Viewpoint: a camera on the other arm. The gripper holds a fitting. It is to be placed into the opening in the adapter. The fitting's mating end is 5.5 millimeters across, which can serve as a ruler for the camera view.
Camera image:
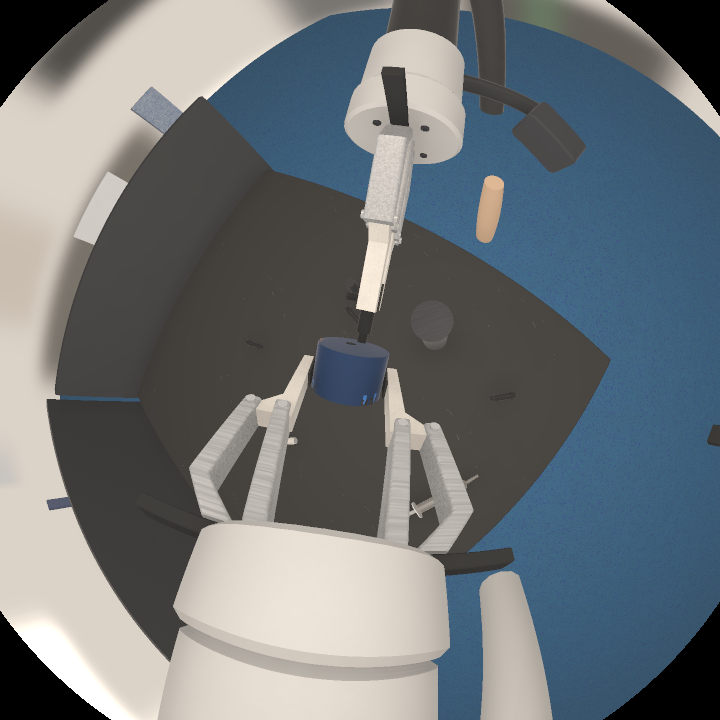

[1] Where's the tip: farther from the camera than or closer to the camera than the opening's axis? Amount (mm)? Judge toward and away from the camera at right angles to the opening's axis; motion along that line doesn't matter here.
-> Hard to tell from this view: somewhere between 0.0 mm and 12.0 mm farther. I'd look again from closer, or from another side.

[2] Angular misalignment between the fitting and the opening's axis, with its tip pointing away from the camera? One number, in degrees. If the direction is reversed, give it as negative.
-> 0

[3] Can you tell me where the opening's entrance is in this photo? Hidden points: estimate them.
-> (350, 343)

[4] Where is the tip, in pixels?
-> (361, 342)

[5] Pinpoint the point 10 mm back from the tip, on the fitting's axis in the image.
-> (364, 325)

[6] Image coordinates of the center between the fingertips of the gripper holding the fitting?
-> (368, 309)

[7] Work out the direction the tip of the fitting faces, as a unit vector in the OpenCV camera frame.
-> [-0.19, 0.95, 0.26]

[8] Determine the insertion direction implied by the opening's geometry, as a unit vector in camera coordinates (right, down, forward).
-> [-0.19, 0.95, 0.26]

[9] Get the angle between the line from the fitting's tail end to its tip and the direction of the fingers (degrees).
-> 0

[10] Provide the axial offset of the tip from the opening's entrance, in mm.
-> 1.4

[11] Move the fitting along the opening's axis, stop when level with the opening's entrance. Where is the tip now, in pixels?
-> (361, 344)
